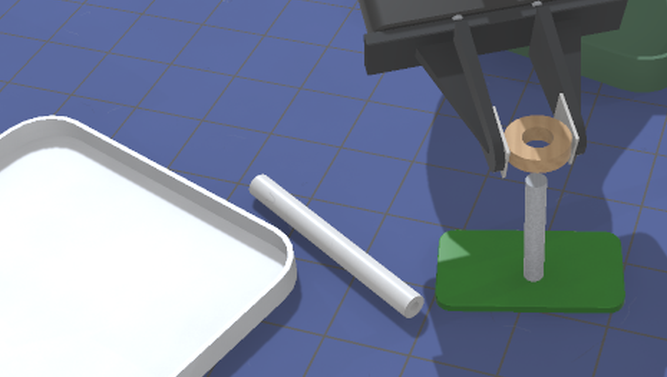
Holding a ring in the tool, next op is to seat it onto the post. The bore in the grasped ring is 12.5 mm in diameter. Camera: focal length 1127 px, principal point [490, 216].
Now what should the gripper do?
It's lined up and straight, so push it straight on.
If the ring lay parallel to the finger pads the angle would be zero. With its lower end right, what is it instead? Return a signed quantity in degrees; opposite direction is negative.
0
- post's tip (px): [536, 180]
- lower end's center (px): [537, 150]
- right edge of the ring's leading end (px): [571, 151]
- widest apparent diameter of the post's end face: 22 px
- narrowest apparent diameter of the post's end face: 15 px
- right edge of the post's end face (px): [547, 180]
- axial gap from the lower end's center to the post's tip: 16.5 mm
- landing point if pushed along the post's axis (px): [536, 180]
